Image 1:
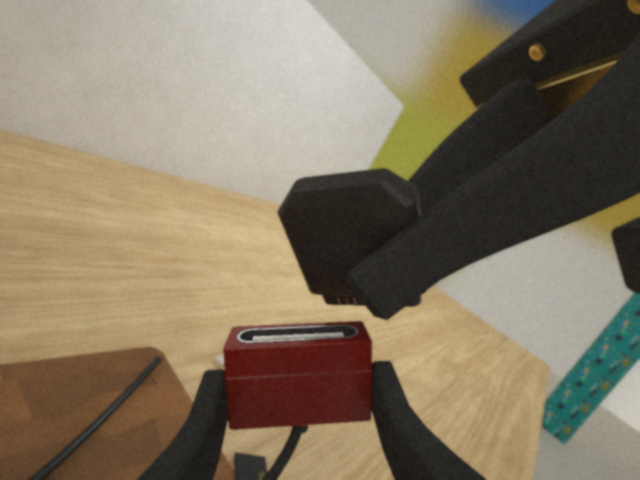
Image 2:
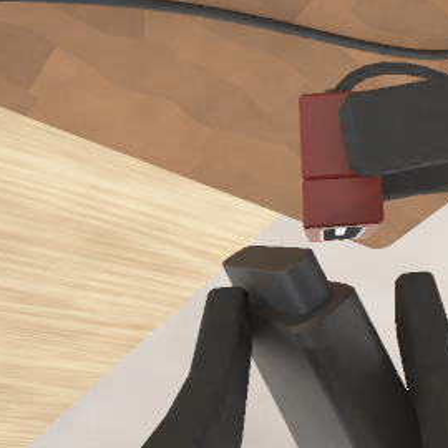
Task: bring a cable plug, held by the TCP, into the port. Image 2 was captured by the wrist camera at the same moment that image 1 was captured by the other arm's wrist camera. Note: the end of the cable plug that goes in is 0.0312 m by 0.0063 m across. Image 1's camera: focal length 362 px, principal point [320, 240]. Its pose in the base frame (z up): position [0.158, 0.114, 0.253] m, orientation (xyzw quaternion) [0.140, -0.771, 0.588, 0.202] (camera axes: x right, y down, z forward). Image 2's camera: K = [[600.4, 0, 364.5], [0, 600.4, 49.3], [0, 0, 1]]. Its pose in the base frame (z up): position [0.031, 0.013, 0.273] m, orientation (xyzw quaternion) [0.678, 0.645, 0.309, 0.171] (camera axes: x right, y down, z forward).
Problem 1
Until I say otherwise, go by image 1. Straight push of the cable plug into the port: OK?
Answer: Not yet. Tilt the cable plug's tail end 13.4° to the right and 27.3° further from the camera, pivoting on its leading end. Roll it 23.2° anticlockwise, as seen from its tail end. Shift the cable plug 21.5 mm to the left and 16.2 mm nearer to the camera. Then push it straight in.
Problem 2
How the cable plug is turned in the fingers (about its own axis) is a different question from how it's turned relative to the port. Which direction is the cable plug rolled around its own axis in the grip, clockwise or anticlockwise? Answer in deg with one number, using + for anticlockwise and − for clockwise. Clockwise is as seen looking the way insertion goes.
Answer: -27.1
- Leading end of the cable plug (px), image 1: [370, 298]
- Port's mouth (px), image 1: [298, 333]
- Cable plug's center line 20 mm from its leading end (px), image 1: [357, 251]
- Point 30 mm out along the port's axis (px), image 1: [295, 226]
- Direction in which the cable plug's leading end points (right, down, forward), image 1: [0.27, 0.77, 0.59]
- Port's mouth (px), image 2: [341, 234]
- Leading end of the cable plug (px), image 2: [261, 256]
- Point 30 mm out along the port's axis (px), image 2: [351, 405]
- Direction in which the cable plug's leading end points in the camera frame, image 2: [-0.46, -0.89, 0.01]
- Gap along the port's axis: 4.1 mm
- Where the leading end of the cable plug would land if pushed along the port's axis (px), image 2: [261, 229]
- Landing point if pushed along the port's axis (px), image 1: [370, 311]
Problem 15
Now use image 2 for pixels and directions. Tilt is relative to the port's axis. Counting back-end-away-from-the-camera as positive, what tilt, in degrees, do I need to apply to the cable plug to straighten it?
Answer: -17.4 degrees
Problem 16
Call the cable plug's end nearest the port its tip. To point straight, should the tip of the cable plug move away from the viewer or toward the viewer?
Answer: away
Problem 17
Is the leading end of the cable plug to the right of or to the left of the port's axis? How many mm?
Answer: 14.2 mm left
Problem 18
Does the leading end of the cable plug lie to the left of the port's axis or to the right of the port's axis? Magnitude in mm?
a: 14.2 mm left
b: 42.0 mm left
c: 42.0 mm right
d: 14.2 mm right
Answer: a
